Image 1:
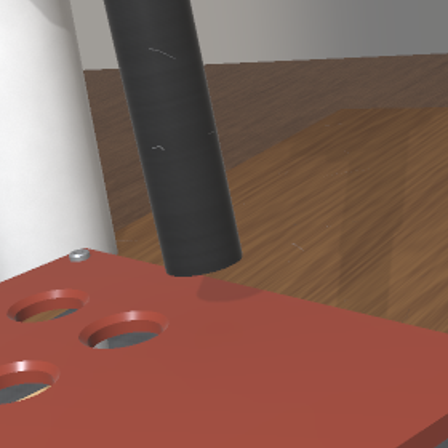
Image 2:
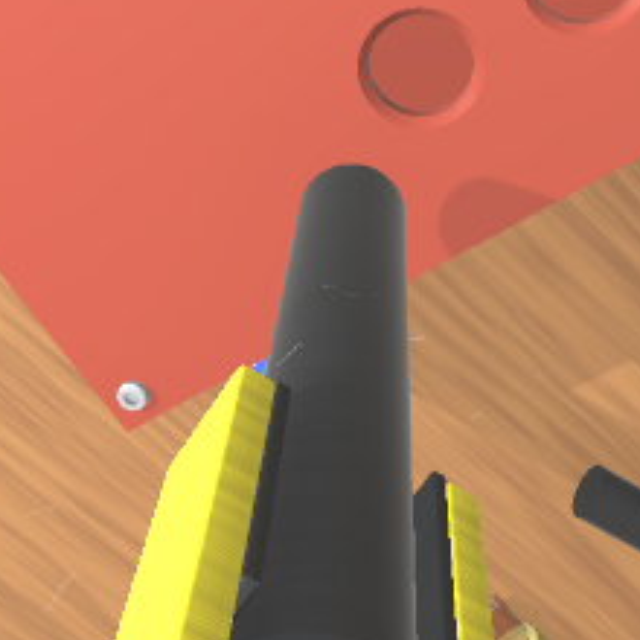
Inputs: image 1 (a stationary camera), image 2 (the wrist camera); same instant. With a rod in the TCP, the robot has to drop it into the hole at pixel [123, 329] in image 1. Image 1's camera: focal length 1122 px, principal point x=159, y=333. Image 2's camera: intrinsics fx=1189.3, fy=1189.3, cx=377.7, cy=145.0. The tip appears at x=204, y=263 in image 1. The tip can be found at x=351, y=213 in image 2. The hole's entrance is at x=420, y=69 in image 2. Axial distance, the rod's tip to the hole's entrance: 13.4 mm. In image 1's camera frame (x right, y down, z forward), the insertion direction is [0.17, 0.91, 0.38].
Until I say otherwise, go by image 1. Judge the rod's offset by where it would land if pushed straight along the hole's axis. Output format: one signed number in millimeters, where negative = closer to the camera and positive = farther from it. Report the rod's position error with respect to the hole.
-8

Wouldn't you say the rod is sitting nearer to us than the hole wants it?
Yes

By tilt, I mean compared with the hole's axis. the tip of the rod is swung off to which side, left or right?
right

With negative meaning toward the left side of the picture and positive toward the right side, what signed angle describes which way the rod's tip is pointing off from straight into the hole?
+3°

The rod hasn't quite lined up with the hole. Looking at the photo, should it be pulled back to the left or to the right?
It should be pulled back to the left.

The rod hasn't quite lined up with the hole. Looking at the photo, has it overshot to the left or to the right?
It has overshot to the right.

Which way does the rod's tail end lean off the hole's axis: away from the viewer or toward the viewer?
Away

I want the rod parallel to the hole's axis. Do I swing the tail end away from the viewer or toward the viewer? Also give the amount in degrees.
3° toward

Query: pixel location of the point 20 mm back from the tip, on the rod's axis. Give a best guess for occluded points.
x=181, y=160

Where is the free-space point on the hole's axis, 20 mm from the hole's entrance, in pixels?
x=105, y=235

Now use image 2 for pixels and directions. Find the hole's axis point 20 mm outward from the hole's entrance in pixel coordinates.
x=414, y=115

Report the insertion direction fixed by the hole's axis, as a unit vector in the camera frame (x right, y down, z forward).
[0.07, -0.35, 0.93]

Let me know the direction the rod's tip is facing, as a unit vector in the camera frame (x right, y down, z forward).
[0.01, -0.32, 0.95]

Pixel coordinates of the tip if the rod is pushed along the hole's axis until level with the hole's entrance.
x=360, y=177

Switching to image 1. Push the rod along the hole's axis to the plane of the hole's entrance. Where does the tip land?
x=214, y=327
